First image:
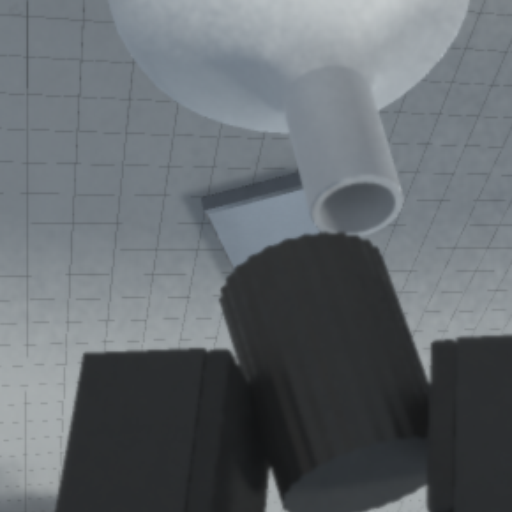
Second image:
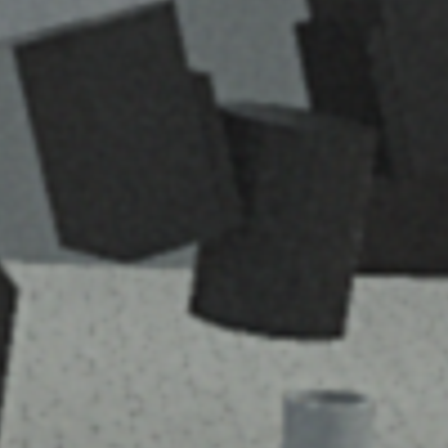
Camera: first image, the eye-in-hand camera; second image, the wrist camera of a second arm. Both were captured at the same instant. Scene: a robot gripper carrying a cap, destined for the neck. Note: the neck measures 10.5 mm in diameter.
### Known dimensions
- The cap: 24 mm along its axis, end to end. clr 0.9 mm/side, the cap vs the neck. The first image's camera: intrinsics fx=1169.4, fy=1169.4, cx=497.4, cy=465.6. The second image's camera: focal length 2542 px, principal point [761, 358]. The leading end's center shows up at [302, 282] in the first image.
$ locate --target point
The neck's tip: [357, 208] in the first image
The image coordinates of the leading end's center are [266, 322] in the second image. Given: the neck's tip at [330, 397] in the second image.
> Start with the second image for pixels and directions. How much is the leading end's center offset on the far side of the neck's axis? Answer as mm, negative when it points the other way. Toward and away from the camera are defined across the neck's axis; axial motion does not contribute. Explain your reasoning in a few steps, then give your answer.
The second image: leading end at [266, 322], neck at [330, 397]
The first image: leading end at [302, 282], neck at [357, 208]
Let g be the gap along the axis, d the offset away from the second image's camera, and s the offset to the right in the second image
s ≈ -7.5 mm
In the second image it looks 8.2 mm out along the axis: 0.98 g + 0.2 d = 8.2
In the first image it looks 6.0 mm out along the axis: 0.79 g - 0.54 d + 0.3 s = 6.0
Solving: g = 8.8 mm, d = -2.3 mm
Answer: -2.3
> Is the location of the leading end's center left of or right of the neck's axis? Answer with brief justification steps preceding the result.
Leading end at [266, 322], neck at [330, 397]
Gap along the axis ≈ 8.8 mm
Pushed straight on, it lands at [263, 398]
Its miss has a component of 66.6 px left
Scale that way ≈ 8.89 px/mm
Offset = 66.6 / 8.89 = 7.5 mm
Answer: left
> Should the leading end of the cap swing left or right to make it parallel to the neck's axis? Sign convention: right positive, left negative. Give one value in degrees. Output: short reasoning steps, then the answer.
Leading end at [266, 322]
20 mm back along its center line: [294, 148]
If it were straight, that would be at [275, 145]
The difference has a component of 18.9 px right
At about 9.12 px/mm, that's 18.9 / 9.12 = 2.1 mm
Its rear end leans asin(2.1 / 20) = 6° that way, so its leading end points left
Answer: +6
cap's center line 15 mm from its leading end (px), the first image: [344, 405]
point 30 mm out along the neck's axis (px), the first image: [421, 443]
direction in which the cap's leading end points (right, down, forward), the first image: [-0.34, -0.88, 0.33]
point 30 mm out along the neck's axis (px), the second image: [343, 137]
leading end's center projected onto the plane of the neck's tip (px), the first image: [286, 217]
